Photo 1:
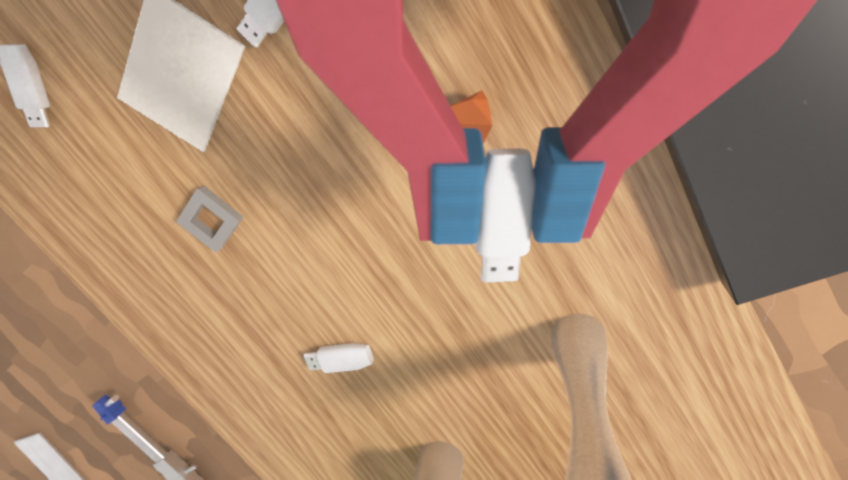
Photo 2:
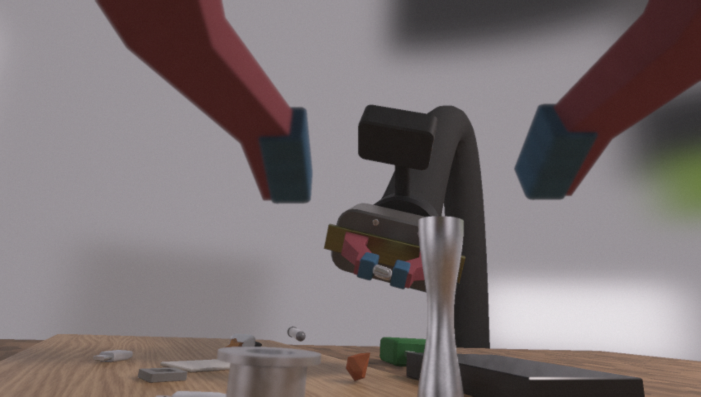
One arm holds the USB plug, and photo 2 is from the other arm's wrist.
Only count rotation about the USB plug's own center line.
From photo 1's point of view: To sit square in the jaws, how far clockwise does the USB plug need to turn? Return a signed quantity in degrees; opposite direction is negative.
4.9

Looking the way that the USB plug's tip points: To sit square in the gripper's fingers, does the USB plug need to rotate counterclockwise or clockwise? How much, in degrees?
4.9° clockwise
